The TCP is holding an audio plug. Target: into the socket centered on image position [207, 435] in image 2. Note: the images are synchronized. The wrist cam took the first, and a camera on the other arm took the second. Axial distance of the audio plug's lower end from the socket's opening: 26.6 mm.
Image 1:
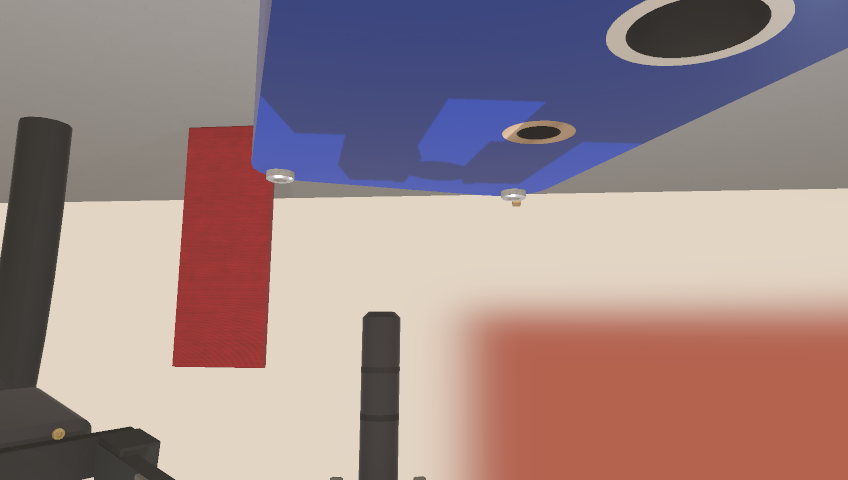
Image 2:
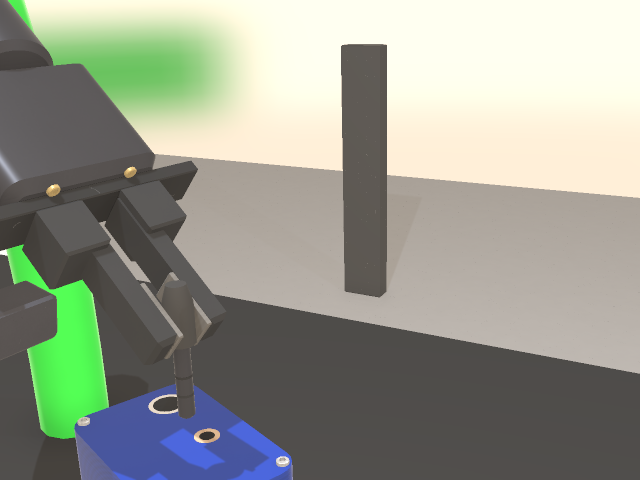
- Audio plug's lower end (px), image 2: (187, 415)
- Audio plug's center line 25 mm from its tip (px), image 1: (378, 467)
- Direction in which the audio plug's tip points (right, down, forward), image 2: [0.02, 0.95, 0.31]
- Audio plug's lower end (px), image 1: (381, 311)
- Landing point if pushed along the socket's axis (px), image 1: (384, 158)
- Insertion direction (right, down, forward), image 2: [0.02, 0.95, 0.31]

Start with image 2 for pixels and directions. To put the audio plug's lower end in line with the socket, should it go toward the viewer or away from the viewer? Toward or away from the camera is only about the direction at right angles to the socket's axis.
Away
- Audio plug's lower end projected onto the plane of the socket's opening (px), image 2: (192, 476)
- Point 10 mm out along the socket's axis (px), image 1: (539, 197)
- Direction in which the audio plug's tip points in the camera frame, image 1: [0.01, -0.99, 0.16]
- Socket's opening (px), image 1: (538, 132)
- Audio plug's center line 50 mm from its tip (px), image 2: (176, 291)
